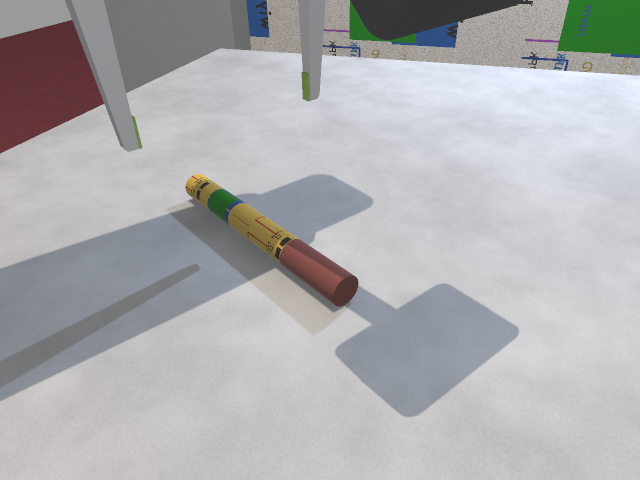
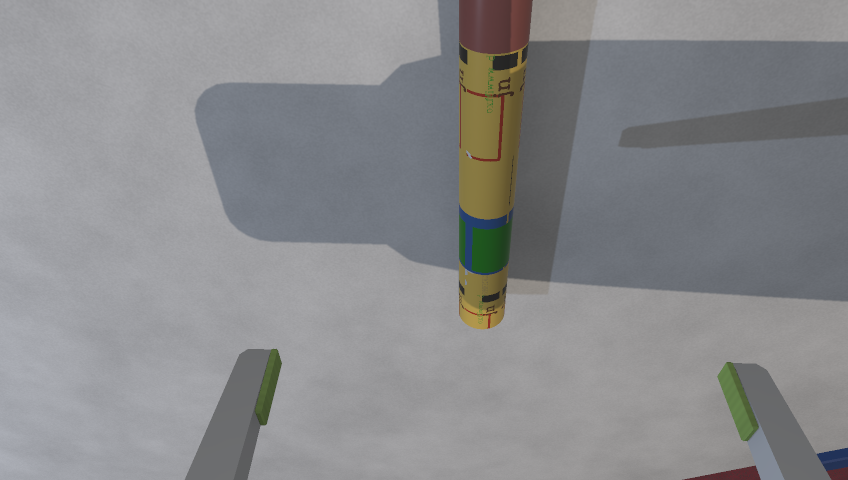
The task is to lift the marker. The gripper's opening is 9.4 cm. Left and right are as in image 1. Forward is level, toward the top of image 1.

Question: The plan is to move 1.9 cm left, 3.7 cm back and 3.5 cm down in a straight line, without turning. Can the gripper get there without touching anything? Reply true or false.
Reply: true
